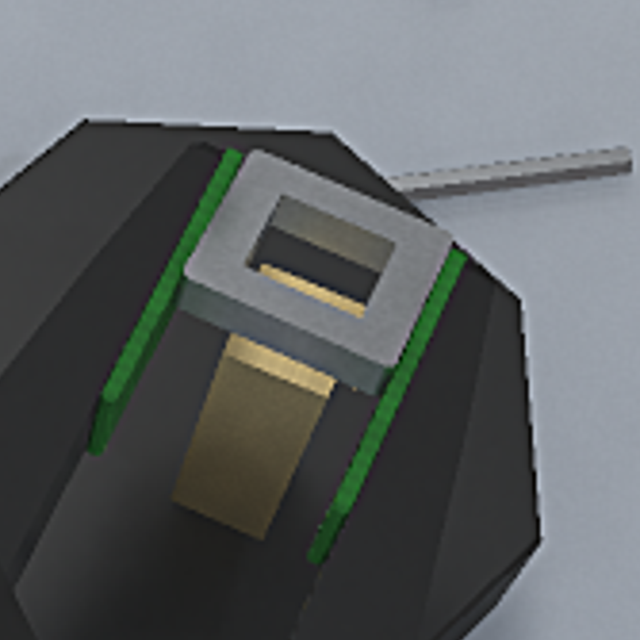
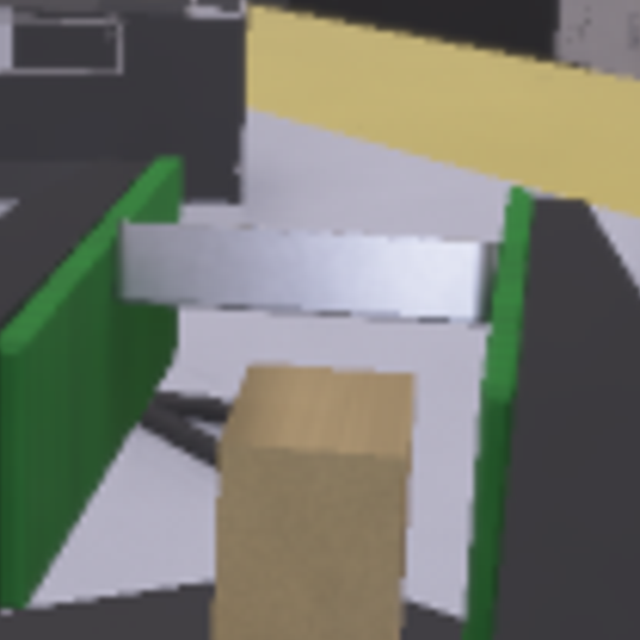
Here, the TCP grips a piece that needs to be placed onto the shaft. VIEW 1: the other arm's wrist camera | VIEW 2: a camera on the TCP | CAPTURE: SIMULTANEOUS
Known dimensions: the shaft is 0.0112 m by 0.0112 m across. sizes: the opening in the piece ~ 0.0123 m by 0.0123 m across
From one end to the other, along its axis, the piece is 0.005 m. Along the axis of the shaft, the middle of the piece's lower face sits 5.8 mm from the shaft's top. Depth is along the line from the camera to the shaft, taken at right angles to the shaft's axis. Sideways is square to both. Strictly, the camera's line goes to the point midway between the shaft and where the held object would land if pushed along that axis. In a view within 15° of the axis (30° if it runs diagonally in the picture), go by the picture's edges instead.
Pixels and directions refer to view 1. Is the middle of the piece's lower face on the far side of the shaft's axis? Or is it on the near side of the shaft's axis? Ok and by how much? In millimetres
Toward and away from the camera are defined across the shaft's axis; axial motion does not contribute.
Far side, 2.1 mm
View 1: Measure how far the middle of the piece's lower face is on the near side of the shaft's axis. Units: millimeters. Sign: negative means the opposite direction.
-2.1
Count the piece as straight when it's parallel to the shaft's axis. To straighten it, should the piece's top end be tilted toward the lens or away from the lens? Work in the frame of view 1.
Toward the lens, 20 degrees.
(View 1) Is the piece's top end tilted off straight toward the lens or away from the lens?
Away from the lens, 20 degrees.
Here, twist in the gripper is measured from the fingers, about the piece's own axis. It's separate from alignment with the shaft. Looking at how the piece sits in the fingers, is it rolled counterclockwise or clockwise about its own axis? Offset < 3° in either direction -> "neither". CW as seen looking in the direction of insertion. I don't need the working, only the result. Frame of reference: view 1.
neither
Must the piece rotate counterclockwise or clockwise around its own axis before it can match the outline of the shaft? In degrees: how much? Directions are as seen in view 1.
Counterclockwise, 2°
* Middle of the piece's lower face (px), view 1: (308, 285)
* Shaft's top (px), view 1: (294, 329)
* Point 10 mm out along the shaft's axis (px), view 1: (312, 287)
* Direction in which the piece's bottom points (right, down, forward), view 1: [-0.13, 0.74, 0.66]
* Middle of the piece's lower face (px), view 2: (324, 305)
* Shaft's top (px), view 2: (323, 406)
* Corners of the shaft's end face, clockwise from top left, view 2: (249, 361), (416, 374), (405, 457), (218, 443)
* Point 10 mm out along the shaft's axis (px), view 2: (330, 256)
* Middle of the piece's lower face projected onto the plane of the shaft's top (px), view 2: (320, 391)
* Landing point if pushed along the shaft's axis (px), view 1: (298, 310)
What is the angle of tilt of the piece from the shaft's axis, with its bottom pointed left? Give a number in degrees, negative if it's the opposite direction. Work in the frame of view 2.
1
